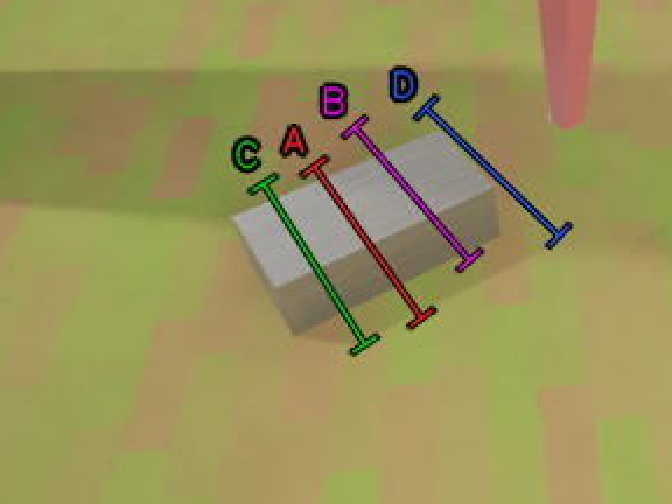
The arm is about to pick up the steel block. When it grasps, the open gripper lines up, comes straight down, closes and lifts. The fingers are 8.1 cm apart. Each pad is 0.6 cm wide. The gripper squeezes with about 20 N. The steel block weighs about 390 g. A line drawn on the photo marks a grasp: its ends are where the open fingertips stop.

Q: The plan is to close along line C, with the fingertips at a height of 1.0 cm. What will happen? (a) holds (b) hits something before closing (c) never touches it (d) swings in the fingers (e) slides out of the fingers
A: a
